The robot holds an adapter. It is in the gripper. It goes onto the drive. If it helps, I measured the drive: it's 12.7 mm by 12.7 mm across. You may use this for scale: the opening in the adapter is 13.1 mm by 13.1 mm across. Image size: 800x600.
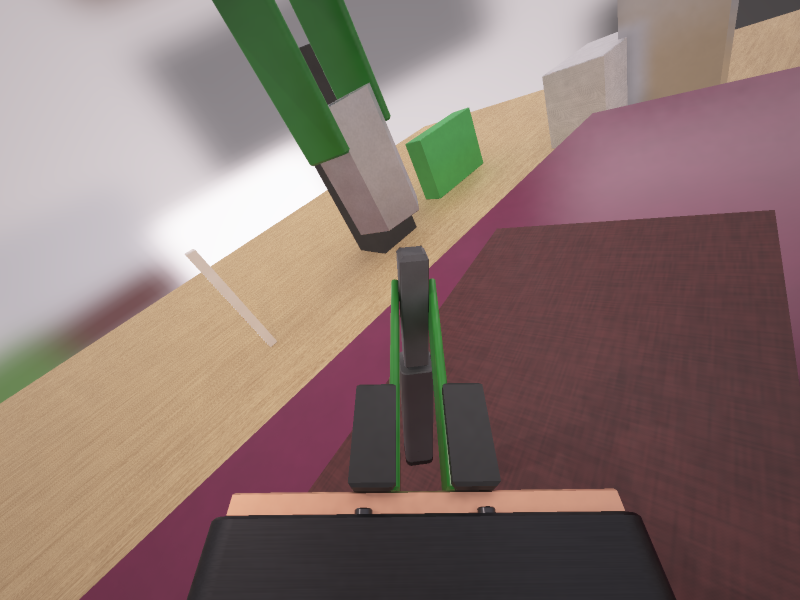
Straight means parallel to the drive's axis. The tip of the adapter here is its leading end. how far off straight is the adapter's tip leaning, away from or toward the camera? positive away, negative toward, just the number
+5°
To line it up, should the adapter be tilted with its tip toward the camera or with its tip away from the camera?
Tilt it 5° with its tip toward the camera.
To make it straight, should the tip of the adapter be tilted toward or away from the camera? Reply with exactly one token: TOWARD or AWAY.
TOWARD
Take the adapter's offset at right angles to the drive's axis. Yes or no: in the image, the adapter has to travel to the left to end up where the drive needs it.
No
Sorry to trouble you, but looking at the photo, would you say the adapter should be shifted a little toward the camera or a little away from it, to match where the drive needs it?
toward
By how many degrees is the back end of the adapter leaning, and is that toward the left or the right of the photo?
21°, toward the left.
